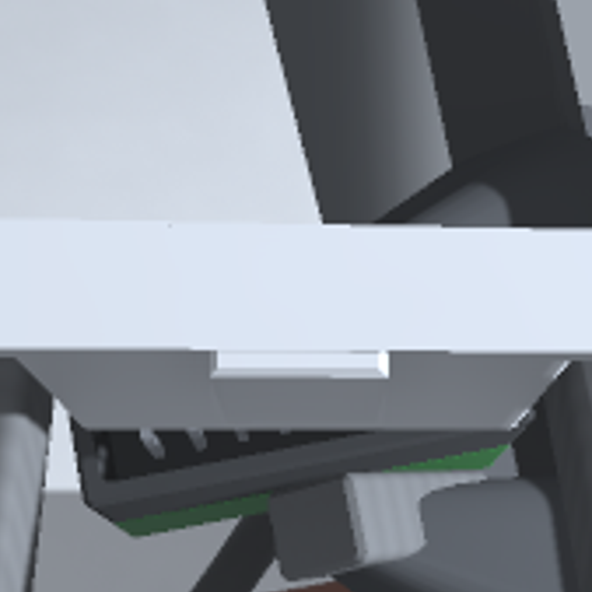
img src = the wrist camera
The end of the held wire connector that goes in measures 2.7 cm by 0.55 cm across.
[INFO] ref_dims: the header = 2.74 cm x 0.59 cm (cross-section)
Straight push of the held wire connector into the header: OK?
Not yet. Twist the held wire connector 11° anticlockwise, as seen from its rear end. Then push it straight in.
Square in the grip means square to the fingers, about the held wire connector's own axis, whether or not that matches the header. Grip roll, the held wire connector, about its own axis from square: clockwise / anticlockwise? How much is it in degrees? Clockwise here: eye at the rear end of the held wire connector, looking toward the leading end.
2° clockwise
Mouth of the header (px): (304, 400)
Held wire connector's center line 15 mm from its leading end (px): (301, 336)
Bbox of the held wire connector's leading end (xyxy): [81, 342, 516, 430]
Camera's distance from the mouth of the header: 10.1 cm
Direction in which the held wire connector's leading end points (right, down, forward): [-0.15, 0.17, 0.97]
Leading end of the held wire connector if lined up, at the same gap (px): (303, 387)
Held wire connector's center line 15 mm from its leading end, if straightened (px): (301, 336)
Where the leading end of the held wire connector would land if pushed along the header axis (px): (304, 399)
